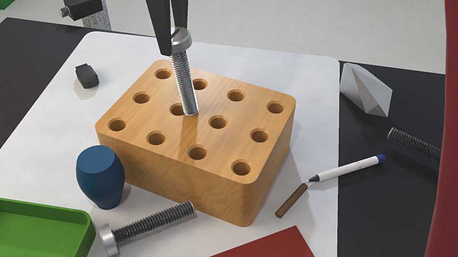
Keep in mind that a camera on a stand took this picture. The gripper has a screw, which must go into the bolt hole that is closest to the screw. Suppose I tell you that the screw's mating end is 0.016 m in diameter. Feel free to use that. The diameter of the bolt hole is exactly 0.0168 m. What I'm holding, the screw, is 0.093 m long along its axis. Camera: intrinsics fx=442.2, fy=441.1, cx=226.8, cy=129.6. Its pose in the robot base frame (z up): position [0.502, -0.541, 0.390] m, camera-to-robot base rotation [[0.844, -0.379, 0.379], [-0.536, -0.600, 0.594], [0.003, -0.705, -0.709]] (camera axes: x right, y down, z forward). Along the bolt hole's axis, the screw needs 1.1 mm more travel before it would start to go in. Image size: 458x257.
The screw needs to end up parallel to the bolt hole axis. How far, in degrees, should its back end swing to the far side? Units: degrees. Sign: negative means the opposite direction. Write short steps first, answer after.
If it were straight, the screw would be seen about 47° from end-on
It's seen about 51° from end-on
Its back end leans 51 - 47 = 4° to the far side, so its bottom points to the near side
=> -4
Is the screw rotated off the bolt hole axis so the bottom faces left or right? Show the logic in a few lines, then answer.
Bottom at (191, 111)
50 mm back along its center line: (182, 72)
If it were straight, that would be at (188, 73)
The difference has a component of 5.7 px left
At about 1.03 px/mm, that's 5.7 / 1.03 = 5.5 mm
Its back end leans asin(5.5 / 50) = 6° that way, so its bottom points right
=> right
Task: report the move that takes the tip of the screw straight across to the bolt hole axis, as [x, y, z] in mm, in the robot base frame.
[-8.8, 10.7, 0.0]
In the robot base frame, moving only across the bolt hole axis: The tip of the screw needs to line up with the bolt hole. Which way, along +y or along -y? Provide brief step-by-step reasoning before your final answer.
Move right ≈ -12.6 mm, along [0.91, -0.43, 0.00]
Move to the far side ≈ 6.0 mm, along [0.43, 0.91, 0.00]
y: -12.6 × -0.43 + 6.0 × 0.91 = 10.9 mm
=> +y
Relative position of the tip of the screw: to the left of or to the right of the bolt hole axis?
right
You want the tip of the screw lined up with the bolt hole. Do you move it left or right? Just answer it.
left
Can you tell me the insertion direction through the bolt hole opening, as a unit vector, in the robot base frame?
[0.00, 0.00, -1.00]
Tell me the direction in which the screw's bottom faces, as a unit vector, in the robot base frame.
[0.08, -0.10, -0.99]
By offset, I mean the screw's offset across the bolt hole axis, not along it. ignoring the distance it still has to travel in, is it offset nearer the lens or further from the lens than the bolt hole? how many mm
nearer the lens, 6.0 mm
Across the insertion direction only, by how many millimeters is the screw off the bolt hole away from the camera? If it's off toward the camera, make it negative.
-6.0 mm
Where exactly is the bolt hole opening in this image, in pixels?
(178, 109)
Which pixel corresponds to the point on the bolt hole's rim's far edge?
(178, 104)
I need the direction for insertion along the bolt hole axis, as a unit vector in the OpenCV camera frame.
[0.00, 0.70, 0.71]
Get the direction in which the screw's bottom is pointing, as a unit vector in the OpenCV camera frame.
[0.12, 0.73, 0.67]
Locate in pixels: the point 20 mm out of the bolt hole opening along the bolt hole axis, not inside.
(177, 94)
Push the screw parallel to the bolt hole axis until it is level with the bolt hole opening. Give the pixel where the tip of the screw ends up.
(191, 112)
